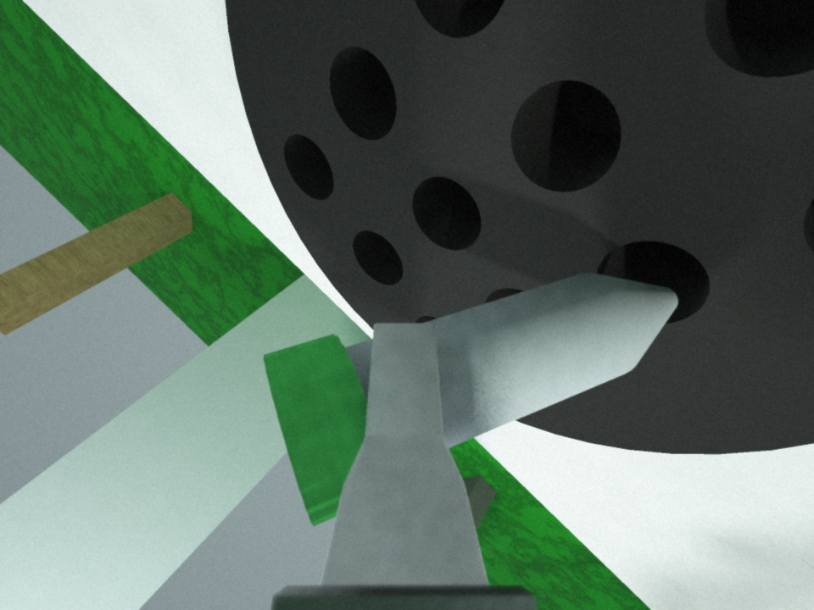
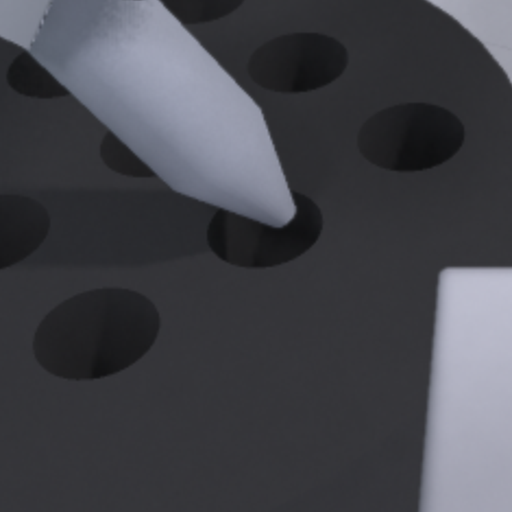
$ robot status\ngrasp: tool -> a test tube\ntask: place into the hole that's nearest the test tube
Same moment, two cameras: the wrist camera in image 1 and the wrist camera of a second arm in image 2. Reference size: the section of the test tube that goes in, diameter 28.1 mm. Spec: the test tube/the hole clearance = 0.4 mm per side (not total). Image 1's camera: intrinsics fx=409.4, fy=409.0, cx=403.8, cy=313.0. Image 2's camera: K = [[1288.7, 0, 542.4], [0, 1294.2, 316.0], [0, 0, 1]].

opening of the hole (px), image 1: (648, 284)
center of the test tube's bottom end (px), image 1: (665, 299)
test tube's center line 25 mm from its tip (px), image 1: (597, 324)
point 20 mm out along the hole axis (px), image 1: (630, 326)
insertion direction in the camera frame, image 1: [0.58, -0.59, 0.56]
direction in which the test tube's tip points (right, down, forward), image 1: [0.91, -0.27, 0.30]
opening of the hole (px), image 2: (265, 227)
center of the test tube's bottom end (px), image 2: (284, 216)
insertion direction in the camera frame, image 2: [0.02, 0.68, 0.73]
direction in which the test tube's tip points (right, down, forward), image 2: [0.53, 0.61, 0.59]
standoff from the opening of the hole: 4 mm
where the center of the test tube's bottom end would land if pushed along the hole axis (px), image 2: (286, 227)
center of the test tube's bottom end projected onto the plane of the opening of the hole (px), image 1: (668, 292)

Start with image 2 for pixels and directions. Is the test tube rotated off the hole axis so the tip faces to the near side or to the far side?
near side

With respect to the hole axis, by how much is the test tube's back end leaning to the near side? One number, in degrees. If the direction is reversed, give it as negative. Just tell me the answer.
-12

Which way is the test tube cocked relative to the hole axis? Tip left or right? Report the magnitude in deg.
right, 29°

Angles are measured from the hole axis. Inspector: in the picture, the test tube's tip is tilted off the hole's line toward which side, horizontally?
Right

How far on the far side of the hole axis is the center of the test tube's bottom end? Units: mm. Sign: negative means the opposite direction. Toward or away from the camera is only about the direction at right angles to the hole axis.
-2

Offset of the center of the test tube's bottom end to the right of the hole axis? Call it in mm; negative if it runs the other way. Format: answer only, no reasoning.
5

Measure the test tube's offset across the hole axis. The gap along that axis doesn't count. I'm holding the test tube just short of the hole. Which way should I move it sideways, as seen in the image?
Left.
